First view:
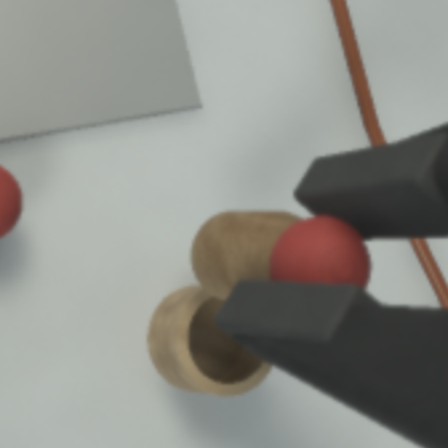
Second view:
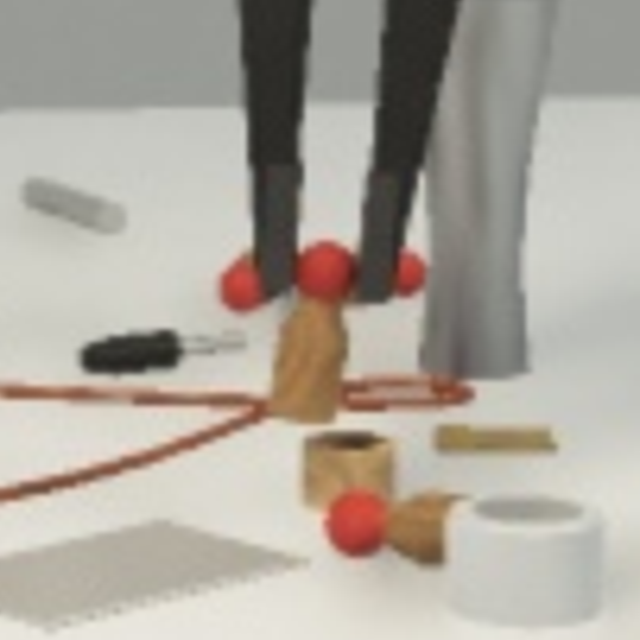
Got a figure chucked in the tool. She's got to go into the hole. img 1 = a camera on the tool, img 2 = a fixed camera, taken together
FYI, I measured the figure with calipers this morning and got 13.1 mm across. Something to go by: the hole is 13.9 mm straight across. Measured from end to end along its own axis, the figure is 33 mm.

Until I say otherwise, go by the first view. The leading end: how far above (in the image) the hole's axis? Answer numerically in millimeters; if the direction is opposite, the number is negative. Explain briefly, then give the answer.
Leading end at [232, 255], hole at [229, 338]
Gap along the axis ≈ 6.4 mm
Pushed straight in, it lands at [212, 259]
Its miss has a component of 80.5 px up in the image
Scale that way ≈ 6.58 px/mm
Offset = 80.5 / 6.58 = 12.2 mm
Final answer: 12.2

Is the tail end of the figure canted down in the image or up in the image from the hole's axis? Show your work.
Leading end at [232, 255]
30 mm back along its center line: [331, 268]
If it were straight, that would be at [352, 232]
The difference has a component of 34.0 px down in the image
At about 8.83 px/mm, that's 34.0 / 8.83 = 3.9 mm
Its tail end leans asin(3.9 / 30) = 7° that way, so its leading end points up in the image
Final answer: down

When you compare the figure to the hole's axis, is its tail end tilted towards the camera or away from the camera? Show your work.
If it were straight, the figure would be seen about 28° from end-on
It's seen about 22° from end-on
Its tail end leans 28 - 22 = 6° towards the camera, so its leading end points away from the camera
Final answer: towards

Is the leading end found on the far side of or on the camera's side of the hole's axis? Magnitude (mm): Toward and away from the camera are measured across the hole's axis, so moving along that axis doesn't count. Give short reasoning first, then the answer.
The first view: leading end at [232, 255], hole at [229, 338]
The second view: leading end at [300, 416], hole at [349, 441]
Let g be the gap along the axis, d the offset away from the first view's camera, and s the offset downward in the first view
s ≈ -12.2 mm
In the first view it looks 0.4 mm out along the axis: 0.45 g + 0.89 d + 0.09 s = 0.4
In the second view it looks 4.4 mm out along the axis: 0.97 g + 0.18 d + 0.13 s = 4.4
Solving: g = 6.5 mm, d = -1.6 mm
Final answer: camera's side, 1.6 mm
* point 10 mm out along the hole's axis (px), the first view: [261, 338]
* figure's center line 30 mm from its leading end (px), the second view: [328, 257]
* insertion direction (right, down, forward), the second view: [-0.01, 0.99, 0.13]
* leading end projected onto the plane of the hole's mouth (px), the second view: [300, 450]
